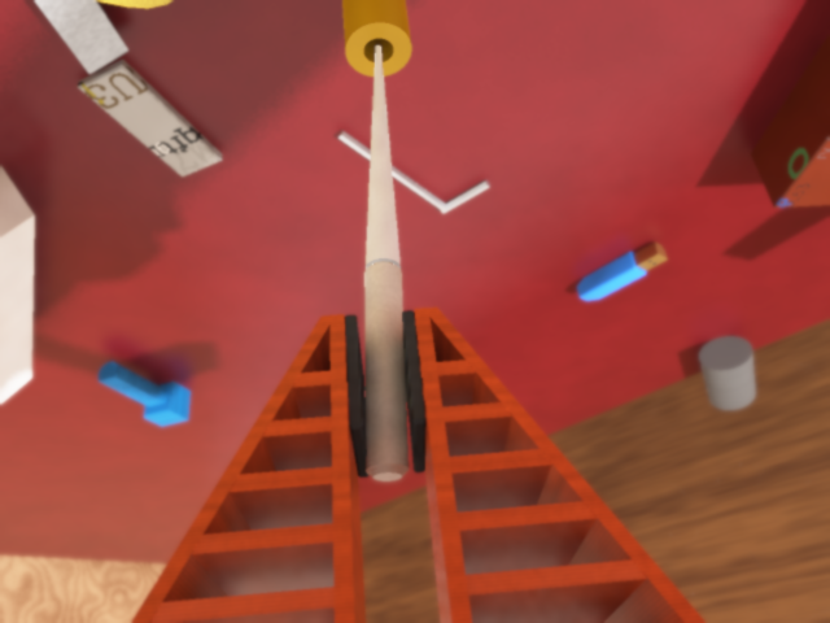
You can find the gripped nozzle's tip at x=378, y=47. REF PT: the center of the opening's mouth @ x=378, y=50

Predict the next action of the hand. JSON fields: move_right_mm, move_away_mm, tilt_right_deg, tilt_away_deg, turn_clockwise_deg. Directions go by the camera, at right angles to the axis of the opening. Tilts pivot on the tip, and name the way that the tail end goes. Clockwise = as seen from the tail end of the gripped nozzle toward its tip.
{"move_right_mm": 0.0, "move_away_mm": 1.0, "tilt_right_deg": 3, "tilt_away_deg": 0, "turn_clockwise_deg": 0}
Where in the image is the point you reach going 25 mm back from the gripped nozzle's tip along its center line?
x=380, y=137
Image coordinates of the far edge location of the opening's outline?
x=379, y=62
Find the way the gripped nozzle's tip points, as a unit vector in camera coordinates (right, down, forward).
[-0.03, -0.86, 0.50]
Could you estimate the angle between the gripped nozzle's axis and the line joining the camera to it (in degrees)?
39.4
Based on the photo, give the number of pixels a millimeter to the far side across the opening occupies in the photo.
3.9
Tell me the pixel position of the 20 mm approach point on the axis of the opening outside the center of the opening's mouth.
x=385, y=121
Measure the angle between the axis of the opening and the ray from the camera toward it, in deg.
40.0
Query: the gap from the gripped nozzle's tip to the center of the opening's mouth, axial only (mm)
0.2
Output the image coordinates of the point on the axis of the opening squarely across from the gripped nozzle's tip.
x=378, y=51
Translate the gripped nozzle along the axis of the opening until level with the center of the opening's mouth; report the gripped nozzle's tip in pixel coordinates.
x=378, y=46
